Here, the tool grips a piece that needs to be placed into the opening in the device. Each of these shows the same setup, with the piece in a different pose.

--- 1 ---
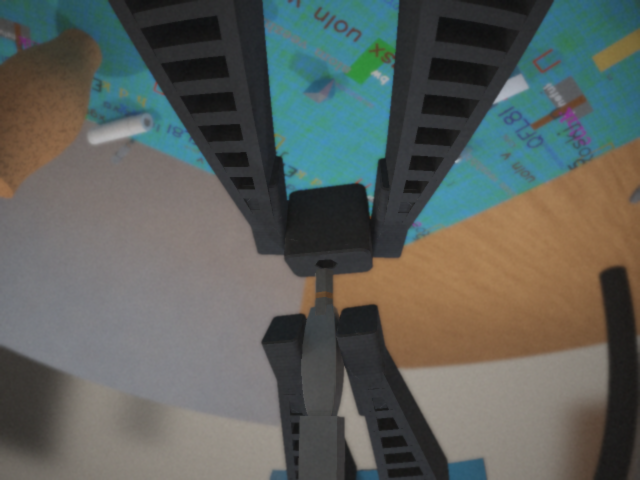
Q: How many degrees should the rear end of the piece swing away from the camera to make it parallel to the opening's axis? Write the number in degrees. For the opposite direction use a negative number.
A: 0
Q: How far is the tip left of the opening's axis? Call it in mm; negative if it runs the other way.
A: 0.6
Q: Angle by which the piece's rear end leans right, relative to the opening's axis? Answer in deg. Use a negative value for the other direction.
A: 0
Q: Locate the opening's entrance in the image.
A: [326, 264]
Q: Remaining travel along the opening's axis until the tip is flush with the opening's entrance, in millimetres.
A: 3.5 mm

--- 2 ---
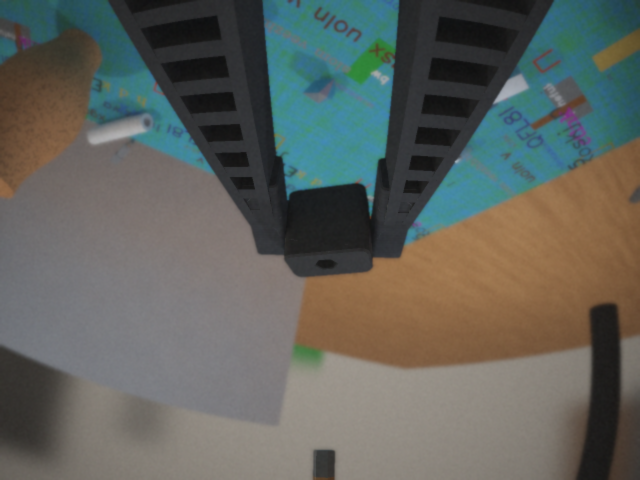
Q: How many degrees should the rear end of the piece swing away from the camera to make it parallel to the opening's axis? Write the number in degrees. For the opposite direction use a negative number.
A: 0
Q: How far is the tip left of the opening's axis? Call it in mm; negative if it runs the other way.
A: 0.0
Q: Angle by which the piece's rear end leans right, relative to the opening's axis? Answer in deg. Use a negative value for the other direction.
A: 0
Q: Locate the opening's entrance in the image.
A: [326, 264]
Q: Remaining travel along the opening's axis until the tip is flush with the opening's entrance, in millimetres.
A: 54.9 mm

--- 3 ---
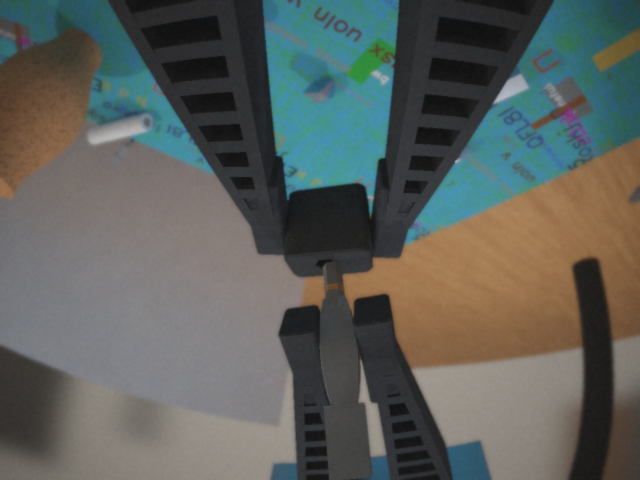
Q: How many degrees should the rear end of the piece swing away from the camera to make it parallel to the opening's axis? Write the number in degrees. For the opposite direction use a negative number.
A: 1
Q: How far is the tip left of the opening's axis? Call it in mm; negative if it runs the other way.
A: -1.8
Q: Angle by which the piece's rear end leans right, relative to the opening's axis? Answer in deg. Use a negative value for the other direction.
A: 5
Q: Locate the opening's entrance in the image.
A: [326, 264]
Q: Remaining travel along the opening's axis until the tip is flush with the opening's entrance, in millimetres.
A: 0.4 mm

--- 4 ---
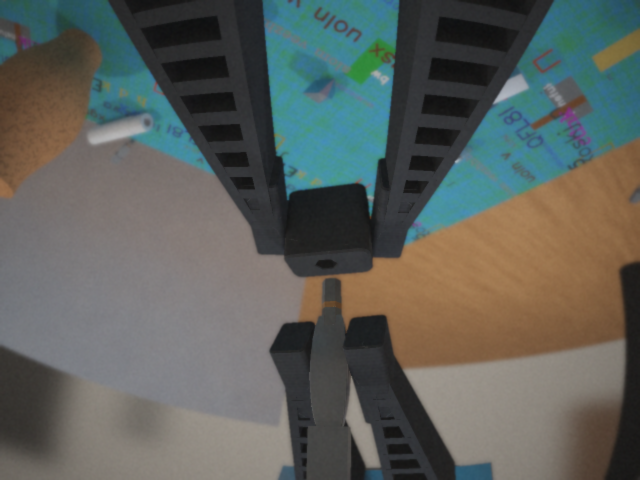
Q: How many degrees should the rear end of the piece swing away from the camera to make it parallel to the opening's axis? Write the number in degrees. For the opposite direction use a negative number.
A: 0
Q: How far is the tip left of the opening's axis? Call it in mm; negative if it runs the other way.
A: -1.7
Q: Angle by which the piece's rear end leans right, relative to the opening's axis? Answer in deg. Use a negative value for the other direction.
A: 0
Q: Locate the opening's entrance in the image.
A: [326, 264]
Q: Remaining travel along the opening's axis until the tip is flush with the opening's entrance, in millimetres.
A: 6.1 mm

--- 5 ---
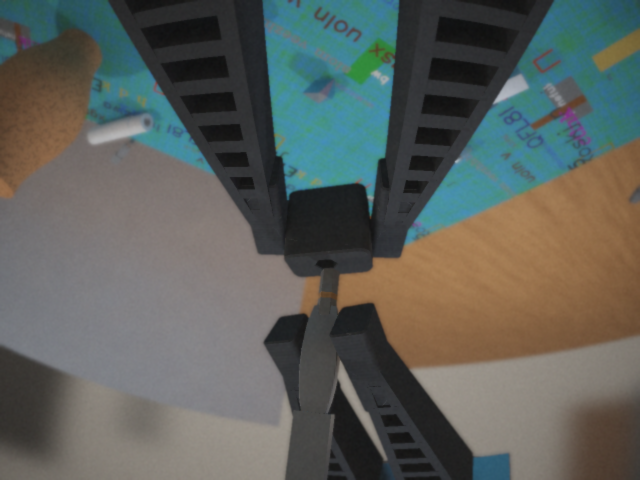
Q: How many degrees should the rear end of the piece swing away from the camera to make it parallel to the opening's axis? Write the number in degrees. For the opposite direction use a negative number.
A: -4
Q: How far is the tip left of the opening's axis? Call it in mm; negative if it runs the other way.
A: -1.3
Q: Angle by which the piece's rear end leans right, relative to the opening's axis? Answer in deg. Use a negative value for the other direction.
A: -6
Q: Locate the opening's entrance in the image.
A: [326, 264]
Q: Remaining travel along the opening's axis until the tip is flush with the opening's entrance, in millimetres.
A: 2.5 mm
